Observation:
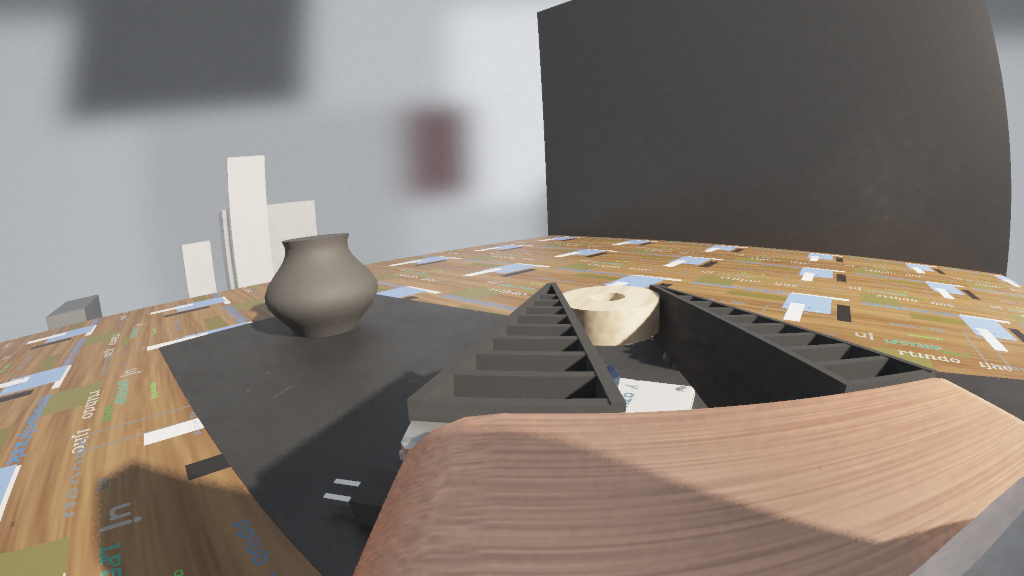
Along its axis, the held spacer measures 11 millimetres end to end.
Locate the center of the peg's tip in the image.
[605, 368]
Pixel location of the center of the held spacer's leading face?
[608, 328]
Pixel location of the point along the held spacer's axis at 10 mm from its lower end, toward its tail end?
[608, 300]
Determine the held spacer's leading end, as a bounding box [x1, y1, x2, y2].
[558, 314, 659, 346]
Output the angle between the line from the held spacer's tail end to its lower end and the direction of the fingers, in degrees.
89°
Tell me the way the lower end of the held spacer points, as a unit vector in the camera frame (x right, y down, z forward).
[0.08, 0.98, 0.21]
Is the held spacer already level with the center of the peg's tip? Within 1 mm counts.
no
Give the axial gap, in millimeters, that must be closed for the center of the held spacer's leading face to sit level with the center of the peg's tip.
16.8 mm
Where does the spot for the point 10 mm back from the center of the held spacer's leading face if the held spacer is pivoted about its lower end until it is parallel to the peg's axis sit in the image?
[609, 300]
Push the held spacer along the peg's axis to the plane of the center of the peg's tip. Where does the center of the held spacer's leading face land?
[607, 373]
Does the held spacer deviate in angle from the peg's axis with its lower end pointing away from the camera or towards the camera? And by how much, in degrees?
0°
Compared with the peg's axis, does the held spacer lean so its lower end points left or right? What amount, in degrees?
right, 2°
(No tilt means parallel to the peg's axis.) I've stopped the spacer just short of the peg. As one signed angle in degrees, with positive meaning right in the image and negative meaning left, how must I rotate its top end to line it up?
2°
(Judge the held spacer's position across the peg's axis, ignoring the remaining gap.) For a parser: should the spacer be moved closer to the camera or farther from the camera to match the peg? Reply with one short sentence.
It should be moved farther from the camera.
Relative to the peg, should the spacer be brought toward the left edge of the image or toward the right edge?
It should be brought toward the left edge.
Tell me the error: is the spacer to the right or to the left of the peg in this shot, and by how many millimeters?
To the right, 1.0 millimeters
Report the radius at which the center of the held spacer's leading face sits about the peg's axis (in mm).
4.5 mm
